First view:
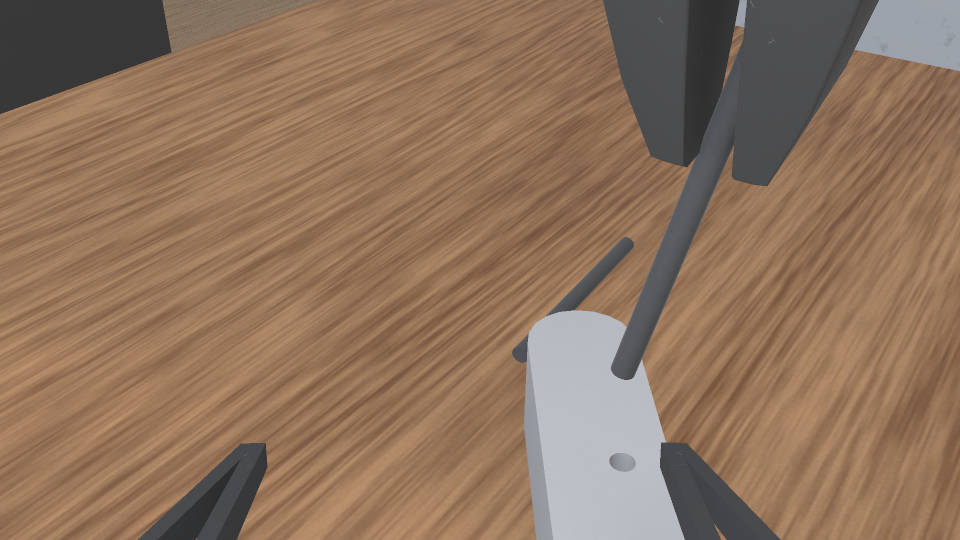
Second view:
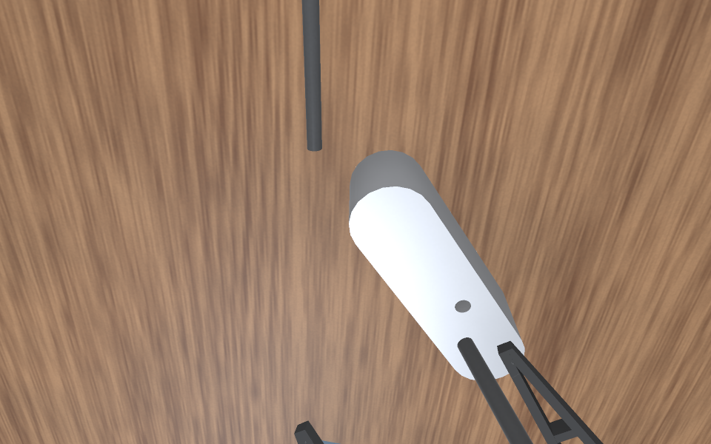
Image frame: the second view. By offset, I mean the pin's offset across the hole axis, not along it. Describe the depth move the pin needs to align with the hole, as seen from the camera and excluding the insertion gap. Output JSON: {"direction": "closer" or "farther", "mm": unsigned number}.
{"direction": "farther", "mm": 3.1}
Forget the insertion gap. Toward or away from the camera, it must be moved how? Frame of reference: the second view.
Away from the camera
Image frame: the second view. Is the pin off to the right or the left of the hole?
It's off to the left.
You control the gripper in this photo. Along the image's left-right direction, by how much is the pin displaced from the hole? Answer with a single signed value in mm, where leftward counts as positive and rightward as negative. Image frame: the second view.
+1.9 mm
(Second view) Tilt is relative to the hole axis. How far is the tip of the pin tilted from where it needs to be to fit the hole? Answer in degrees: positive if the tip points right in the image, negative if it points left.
-12°
